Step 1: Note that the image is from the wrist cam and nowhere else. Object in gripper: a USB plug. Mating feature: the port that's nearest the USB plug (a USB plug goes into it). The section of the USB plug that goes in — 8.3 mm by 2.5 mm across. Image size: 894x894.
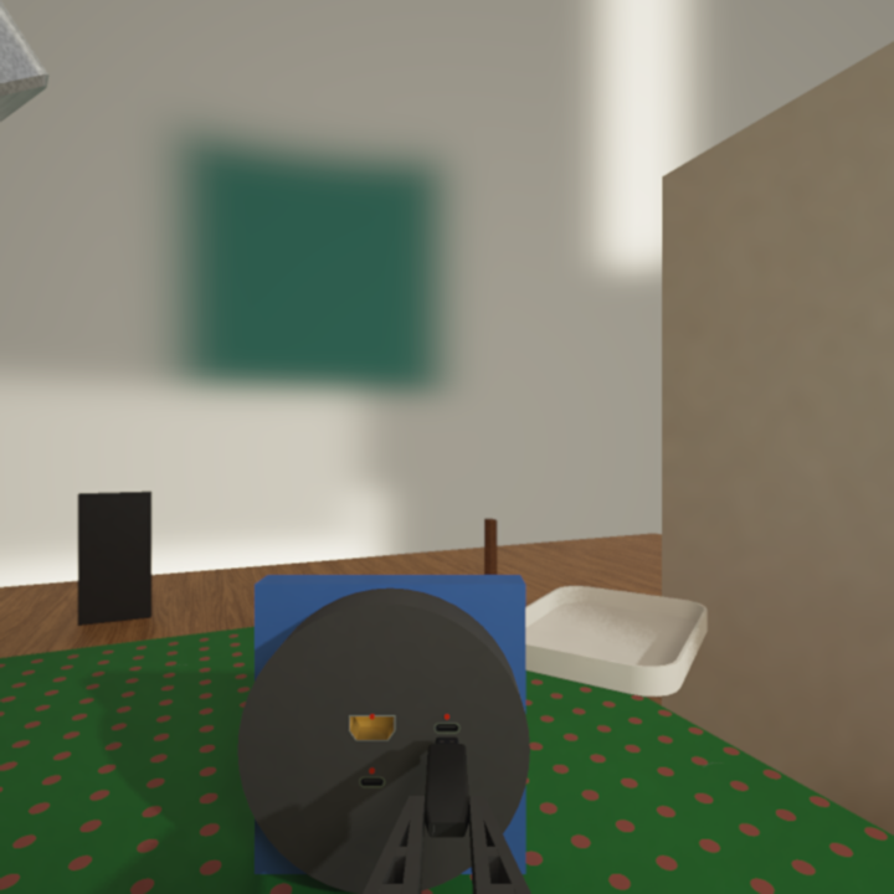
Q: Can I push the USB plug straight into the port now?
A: Yes. It's lined up and straight, so guide it straight in.
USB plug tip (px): (446, 740)
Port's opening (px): (446, 727)
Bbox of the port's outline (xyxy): [435, 723, 458, 731]
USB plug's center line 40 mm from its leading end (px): (446, 813)
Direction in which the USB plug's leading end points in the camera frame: [0.00, 0.00, 1.00]
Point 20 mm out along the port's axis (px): (446, 757)
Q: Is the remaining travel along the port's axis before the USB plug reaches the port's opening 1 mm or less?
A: No
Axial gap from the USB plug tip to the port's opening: 9 mm
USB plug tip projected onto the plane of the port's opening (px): (446, 727)
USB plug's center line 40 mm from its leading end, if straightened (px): (446, 813)
